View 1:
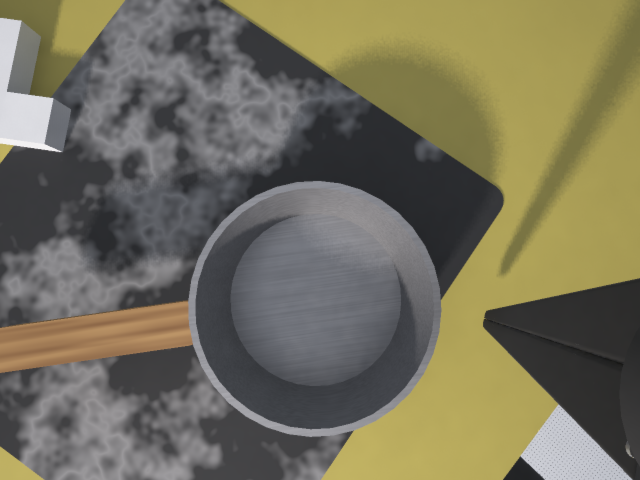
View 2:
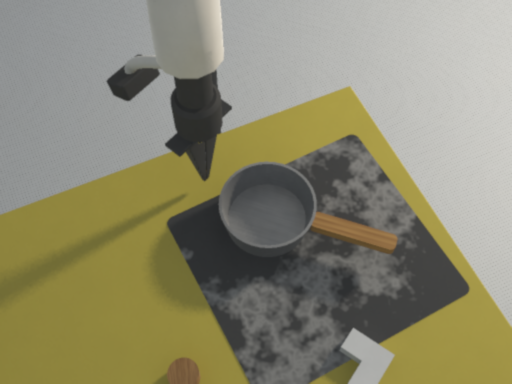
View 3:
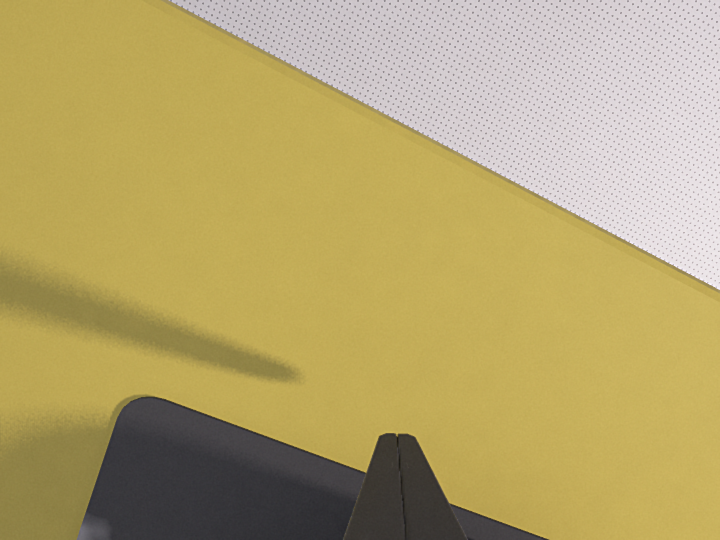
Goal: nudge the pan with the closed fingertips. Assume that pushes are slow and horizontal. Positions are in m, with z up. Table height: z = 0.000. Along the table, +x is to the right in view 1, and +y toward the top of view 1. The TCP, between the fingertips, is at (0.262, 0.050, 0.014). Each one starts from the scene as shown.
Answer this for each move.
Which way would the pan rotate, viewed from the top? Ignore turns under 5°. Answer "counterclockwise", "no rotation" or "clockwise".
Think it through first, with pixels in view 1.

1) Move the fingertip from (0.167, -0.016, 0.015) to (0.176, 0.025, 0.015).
Center of mass: (300, 302)
Path: (321, 439) to (337, 363)
Looking along the push, its line passes 0.027 m right of the center of mass.
Pushing on the right turns it counterclockwise.
Answer: counterclockwise

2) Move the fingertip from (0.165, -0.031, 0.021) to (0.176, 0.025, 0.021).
Center of mass: (300, 302)
Path: (317, 473) to (338, 367)
Looking along the push, its line passes 0.027 m right of the center of mass.
Pushing on the right turns it counterclockwise.
Answer: counterclockwise

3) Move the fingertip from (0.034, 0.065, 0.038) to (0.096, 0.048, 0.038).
Center of mass: (300, 302)
Path: (63, 296) to (182, 330)
Looking along the push, its line passes 0.028 m right of the center of mass.
Pushing on the right turns it counterclockwise.
Answer: counterclockwise

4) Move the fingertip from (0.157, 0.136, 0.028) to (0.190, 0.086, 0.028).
Center of mass: (300, 302)
Path: (303, 164) to (363, 255)
Looking along the push, its line passes 0.044 m left of the center of mass.
Pushing on the left turns it clockwise.
Answer: clockwise

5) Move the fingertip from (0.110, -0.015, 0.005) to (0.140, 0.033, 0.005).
Center of mass: (300, 302)
Path: (224, 429) to (276, 346)
Looking along the push, its line passes 0.001 m right of the center of mass.
That leaves almost no lever to turn it.
Answer: no rotation

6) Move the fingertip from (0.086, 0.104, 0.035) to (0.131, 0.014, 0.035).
Center of mass: (300, 302)
Path: (168, 221) to (251, 397)
Looking along the push, its line passes 0.042 m right of the center of mass.
Pushing on the right turns it counterclockwise.
Answer: counterclockwise
